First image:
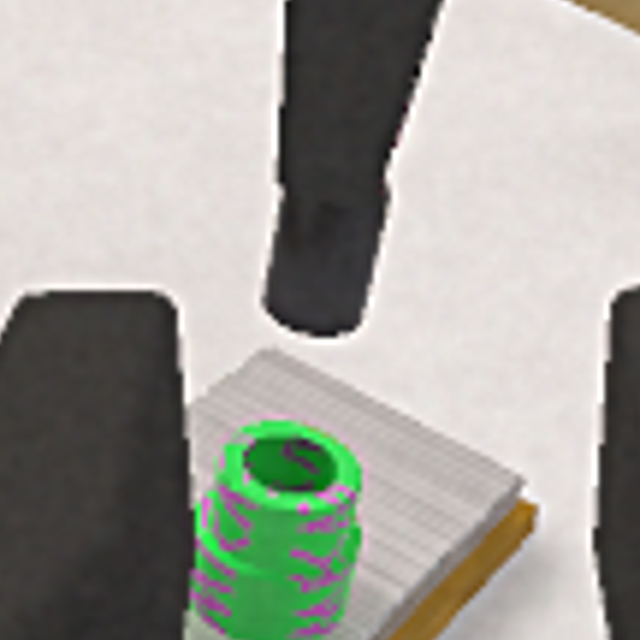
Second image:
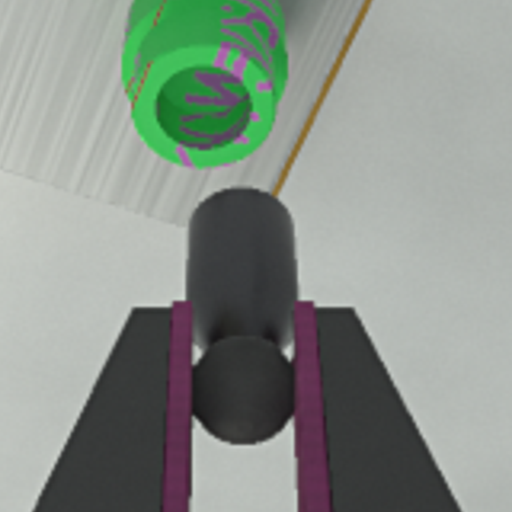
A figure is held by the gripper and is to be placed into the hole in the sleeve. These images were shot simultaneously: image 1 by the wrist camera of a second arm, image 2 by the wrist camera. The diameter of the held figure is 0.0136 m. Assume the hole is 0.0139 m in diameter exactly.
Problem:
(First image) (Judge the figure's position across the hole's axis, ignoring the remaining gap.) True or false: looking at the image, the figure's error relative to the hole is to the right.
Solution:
False

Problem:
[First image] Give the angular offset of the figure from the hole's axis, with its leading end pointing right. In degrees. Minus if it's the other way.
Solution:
0

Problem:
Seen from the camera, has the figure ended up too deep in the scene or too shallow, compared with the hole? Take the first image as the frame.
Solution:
Too shallow

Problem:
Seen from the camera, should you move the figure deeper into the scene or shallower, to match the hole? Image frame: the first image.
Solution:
Deeper
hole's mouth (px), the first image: (291, 464)
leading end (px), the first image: (312, 309)
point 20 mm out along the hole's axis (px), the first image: (315, 351)
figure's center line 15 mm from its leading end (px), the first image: (332, 210)
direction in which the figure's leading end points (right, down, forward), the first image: [-0.18, 0.77, 0.61]
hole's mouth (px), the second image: (203, 108)
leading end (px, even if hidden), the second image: (241, 230)
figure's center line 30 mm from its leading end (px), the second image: (243, 381)
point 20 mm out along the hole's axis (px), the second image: (201, 182)
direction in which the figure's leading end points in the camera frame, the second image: [0.00, -0.62, 0.78]
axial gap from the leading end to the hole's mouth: 30 mm
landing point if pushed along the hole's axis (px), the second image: (239, 114)
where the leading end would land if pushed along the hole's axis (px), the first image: (276, 483)

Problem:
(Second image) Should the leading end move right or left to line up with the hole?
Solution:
left

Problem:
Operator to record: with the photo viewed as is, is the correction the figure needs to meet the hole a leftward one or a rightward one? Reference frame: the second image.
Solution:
Leftward

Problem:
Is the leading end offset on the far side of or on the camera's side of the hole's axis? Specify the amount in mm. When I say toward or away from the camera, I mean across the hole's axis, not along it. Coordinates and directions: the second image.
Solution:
far side, 1 mm
